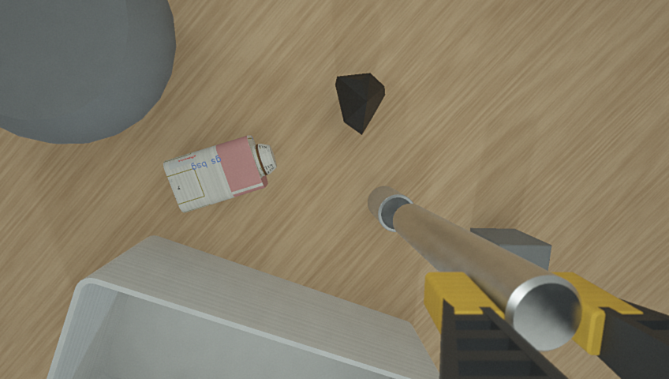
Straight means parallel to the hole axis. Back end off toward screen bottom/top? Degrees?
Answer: Toward screen top, 2°
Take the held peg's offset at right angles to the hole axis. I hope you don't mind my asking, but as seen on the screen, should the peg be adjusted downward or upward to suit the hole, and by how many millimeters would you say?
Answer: Downward, 2 mm
